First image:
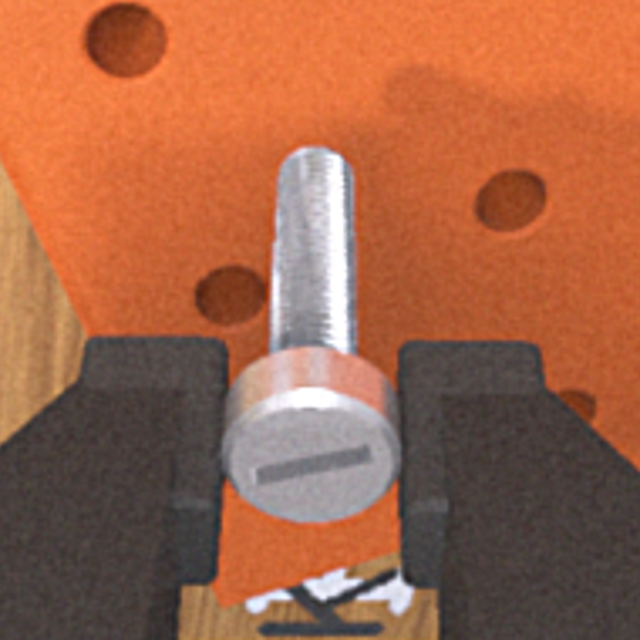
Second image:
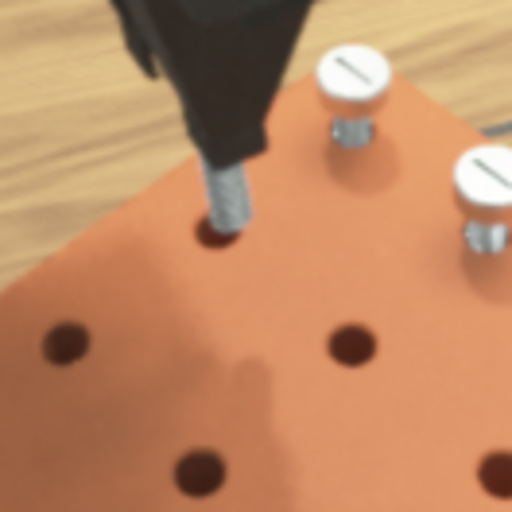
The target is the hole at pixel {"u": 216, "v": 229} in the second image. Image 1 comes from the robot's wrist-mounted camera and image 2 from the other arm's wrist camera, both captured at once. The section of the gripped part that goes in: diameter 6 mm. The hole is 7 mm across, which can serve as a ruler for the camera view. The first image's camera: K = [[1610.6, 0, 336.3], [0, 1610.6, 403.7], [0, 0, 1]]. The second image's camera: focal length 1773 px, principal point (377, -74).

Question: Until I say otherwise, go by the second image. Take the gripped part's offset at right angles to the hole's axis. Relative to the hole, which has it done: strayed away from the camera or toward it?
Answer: toward
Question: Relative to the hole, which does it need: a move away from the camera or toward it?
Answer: away
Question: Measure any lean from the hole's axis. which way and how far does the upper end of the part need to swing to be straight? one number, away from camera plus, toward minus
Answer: -7.7°
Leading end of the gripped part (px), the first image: (315, 176)
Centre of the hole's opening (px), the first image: (127, 44)
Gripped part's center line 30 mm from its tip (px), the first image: (311, 437)
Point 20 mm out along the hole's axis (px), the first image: (145, 162)
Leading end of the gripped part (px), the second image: (232, 217)
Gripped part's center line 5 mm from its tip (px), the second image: (227, 190)
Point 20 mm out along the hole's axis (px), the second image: (211, 139)
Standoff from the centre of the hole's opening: 19.0 mm
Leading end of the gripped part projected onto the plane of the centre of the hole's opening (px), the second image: (236, 302)
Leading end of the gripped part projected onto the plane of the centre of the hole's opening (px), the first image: (281, 66)
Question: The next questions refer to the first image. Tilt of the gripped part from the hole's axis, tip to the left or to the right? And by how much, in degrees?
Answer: Right, 9.9°
